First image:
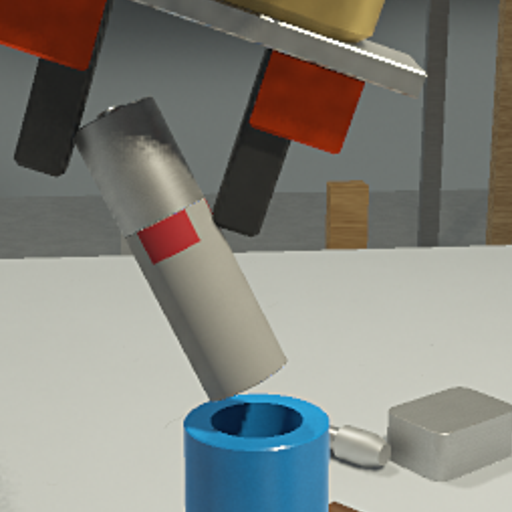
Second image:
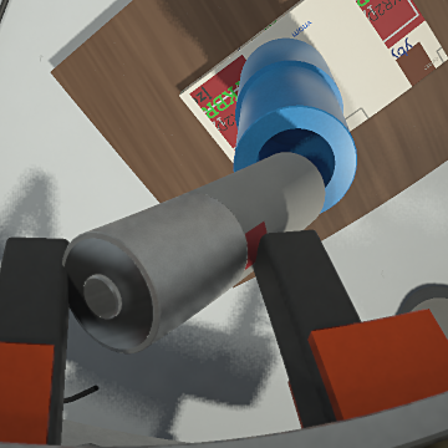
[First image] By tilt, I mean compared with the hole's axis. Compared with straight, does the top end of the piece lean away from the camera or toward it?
away

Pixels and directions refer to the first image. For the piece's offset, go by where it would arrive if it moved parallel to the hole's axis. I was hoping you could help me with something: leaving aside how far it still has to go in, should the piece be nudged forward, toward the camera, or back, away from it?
back

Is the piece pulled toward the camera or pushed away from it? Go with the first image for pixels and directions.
pulled

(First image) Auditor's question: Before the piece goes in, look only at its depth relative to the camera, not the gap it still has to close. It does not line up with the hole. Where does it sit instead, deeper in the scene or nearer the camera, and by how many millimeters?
Nearer the camera, 2.3 mm

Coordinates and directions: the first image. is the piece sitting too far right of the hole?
no

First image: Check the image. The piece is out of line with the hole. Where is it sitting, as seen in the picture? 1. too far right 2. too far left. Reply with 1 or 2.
2

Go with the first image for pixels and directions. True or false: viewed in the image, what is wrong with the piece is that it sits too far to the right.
False

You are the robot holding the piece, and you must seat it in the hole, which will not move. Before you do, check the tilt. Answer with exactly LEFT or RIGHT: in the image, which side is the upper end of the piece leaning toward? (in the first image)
LEFT

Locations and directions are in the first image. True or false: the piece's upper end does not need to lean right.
false

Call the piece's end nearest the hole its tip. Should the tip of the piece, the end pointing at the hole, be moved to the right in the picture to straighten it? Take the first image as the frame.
No
